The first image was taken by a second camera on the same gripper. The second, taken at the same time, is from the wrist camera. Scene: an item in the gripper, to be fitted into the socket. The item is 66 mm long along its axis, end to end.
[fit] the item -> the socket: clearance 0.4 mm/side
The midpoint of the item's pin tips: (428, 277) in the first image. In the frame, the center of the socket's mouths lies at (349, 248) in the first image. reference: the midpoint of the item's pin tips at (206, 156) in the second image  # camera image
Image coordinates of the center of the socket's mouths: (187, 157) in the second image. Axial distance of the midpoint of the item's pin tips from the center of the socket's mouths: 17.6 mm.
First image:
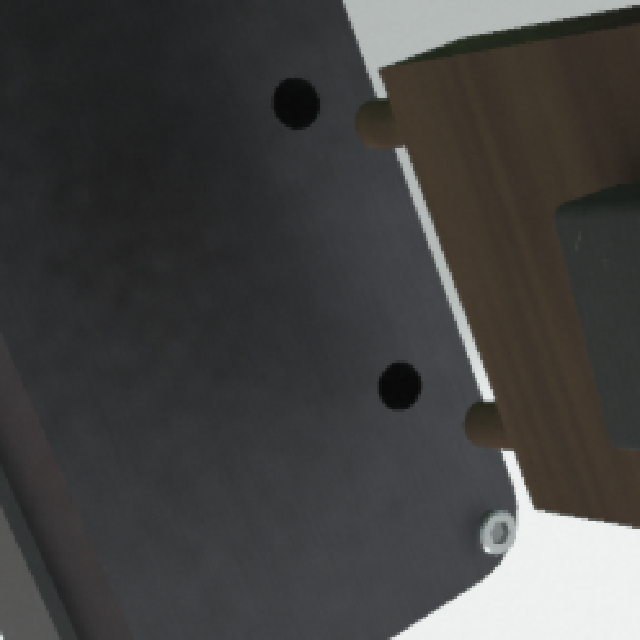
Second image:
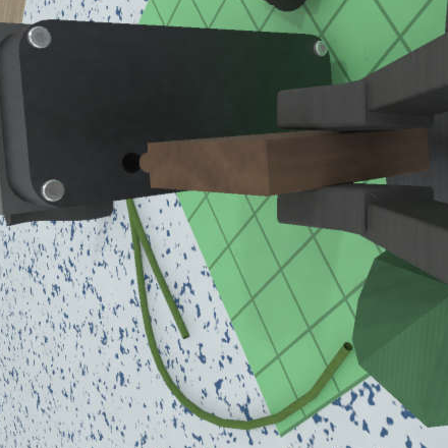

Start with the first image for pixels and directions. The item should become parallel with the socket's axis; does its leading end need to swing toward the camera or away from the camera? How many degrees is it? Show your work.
If it were straight, the item would be seen about 32° from end-on
It's seen about 32° from end-on
Its rear end leans 32 - 32 = 0°
=> 0°
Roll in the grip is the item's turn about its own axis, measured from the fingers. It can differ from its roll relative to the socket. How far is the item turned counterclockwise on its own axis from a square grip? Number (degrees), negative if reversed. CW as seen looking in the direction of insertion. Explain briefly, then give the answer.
Across its leading end, its midline runs from (366, 102) to (488, 443)
Square in the fingers, that would run from (380, 97) to (475, 450)
So it's rolled about 5° counterclockwise
=> 5
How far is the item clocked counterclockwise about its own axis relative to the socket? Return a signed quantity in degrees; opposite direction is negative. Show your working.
Across its leading end, its midline runs from (366, 102) to (488, 443)
Matched to the socket, that would run from (366, 102) to (488, 443)
So it's rolled about 0°
=> 0
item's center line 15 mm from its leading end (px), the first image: (499, 278)
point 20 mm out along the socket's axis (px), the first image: (433, 248)
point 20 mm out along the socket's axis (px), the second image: (221, 157)
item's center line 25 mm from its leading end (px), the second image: (255, 156)
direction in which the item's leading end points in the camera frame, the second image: [-0.70, 0.00, 0.72]
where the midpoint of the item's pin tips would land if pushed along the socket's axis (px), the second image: (177, 156)
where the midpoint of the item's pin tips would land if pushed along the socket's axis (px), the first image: (355, 276)
